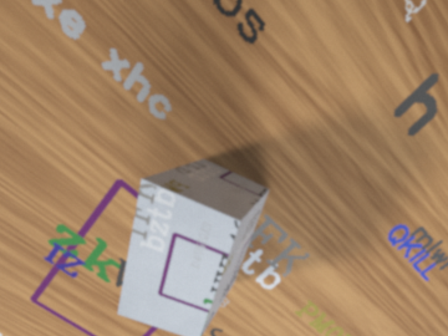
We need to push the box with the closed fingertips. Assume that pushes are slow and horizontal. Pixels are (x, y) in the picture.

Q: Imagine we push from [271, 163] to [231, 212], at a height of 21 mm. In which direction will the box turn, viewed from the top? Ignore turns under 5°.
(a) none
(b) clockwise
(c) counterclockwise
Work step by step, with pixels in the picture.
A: In the picture, it goes mostly down.
The center of mass is at [201, 245]. Projected to the push's height, it's at [206, 240].
The push's line passes through the center of mass.
Pushing down, through the center of mass, slides it with almost no turn.
Answer: a
